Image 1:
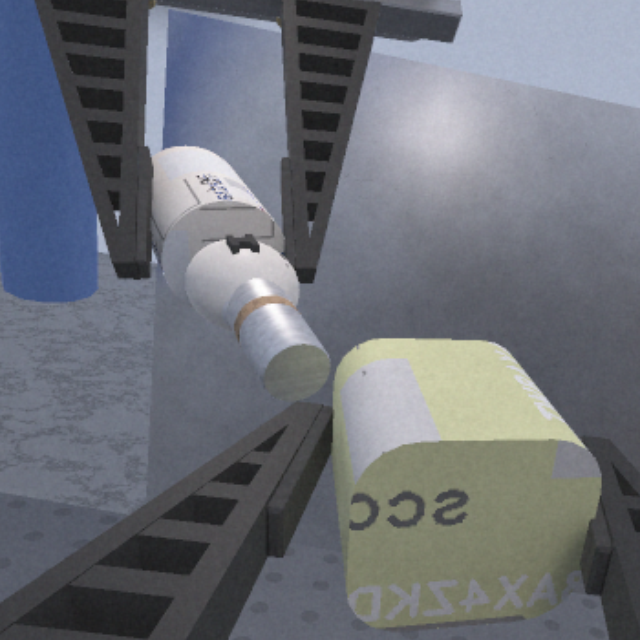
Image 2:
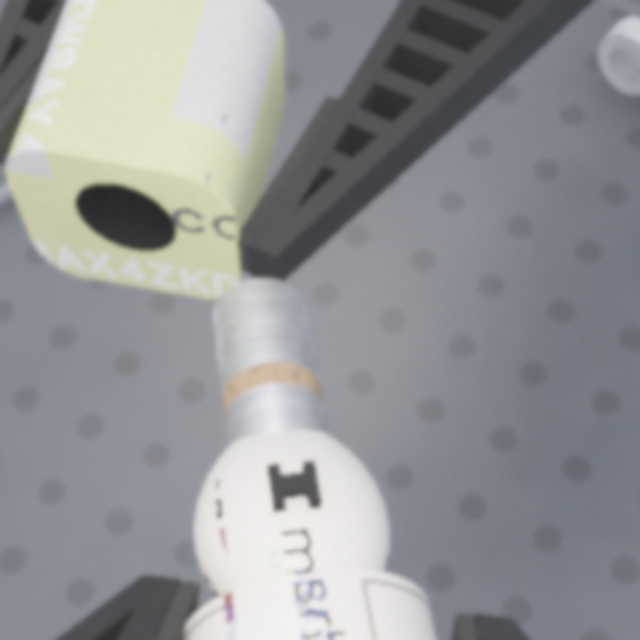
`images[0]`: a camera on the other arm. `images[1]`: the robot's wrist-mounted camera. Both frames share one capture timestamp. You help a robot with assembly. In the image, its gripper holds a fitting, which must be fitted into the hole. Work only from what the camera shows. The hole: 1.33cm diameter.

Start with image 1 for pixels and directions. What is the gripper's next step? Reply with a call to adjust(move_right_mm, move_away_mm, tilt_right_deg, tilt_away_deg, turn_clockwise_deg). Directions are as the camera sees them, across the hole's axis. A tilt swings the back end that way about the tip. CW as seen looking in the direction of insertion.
adjust(19.0, 5.0, 15, 15, 0)
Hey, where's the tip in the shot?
(297, 373)
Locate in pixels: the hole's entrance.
(426, 400)
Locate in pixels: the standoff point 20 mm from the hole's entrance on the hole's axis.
(406, 353)
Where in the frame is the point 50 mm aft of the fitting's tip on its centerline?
(220, 248)
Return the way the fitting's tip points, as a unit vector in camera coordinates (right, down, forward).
[0.50, 0.55, -0.67]
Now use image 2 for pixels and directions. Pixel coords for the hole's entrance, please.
(126, 218)
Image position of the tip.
(259, 311)
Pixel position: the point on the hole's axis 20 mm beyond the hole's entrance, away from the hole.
(85, 350)
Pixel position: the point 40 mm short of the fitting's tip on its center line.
(301, 593)
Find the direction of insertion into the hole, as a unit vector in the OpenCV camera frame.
[0.17, -0.92, 0.35]
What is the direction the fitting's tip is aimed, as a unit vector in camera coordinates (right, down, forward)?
[-0.16, -0.86, 0.49]
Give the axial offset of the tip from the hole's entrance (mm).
10.2 mm
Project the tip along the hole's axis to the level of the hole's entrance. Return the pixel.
(275, 244)
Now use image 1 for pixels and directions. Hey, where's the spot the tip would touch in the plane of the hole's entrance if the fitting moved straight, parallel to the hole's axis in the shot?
(298, 400)
